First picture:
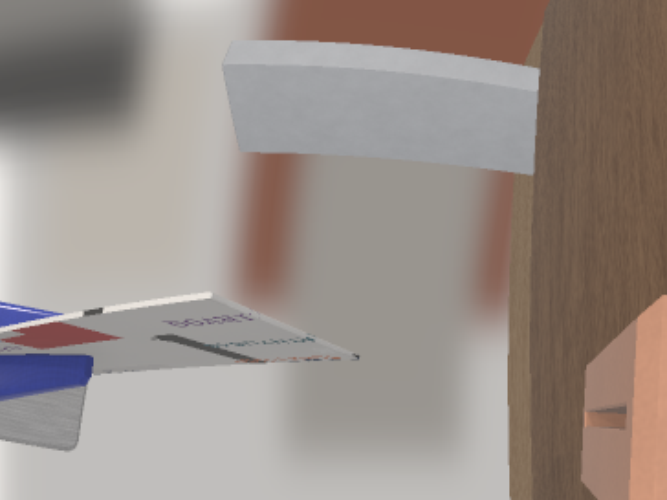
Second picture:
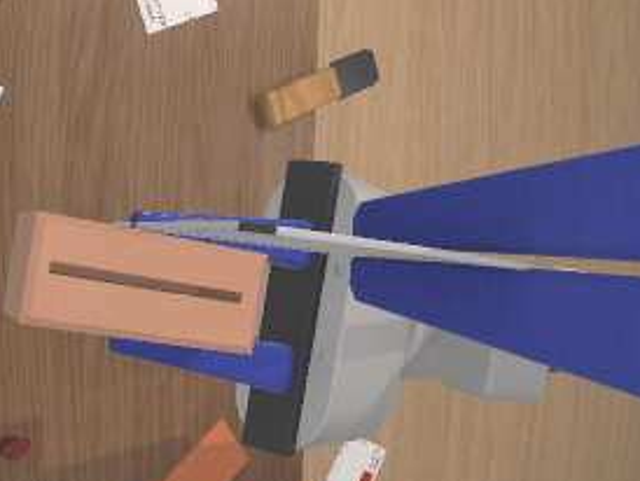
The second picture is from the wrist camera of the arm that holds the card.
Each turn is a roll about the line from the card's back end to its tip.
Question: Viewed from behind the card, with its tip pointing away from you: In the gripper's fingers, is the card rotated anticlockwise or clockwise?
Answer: Clockwise
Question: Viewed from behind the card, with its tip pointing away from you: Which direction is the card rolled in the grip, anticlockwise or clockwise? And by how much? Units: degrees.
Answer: Clockwise, 4°
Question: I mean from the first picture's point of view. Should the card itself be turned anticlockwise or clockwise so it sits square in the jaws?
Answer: Clockwise
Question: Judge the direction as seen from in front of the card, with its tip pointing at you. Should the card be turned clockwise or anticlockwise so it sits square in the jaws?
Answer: Clockwise
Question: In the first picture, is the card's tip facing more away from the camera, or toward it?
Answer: Toward
